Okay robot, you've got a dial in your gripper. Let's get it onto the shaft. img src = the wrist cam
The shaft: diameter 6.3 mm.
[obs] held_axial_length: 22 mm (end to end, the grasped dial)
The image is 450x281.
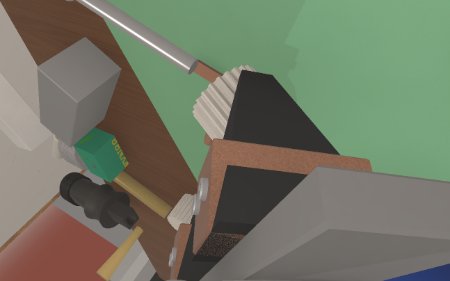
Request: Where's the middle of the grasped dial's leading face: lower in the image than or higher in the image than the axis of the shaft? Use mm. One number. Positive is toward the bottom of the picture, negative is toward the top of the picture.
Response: 1.7
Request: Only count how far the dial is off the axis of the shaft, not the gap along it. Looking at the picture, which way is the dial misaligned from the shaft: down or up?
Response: Down
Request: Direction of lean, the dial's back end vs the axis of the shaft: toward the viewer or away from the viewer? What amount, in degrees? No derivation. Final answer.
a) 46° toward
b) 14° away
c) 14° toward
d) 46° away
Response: c
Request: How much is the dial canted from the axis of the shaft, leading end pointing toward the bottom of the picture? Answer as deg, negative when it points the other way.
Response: -16
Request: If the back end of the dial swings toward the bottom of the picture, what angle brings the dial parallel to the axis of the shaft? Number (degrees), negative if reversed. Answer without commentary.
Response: -16
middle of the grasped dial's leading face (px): [223, 92]
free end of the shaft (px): [193, 67]
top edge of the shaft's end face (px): [198, 59]
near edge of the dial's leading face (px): [212, 82]
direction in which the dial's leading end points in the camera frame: [-0.60, -0.73, 0.34]
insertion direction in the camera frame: [-0.83, -0.55, 0.13]
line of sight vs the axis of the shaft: 73°
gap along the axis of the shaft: 14.6 mm
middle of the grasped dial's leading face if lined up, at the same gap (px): [227, 89]
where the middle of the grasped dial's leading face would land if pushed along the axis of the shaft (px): [190, 70]
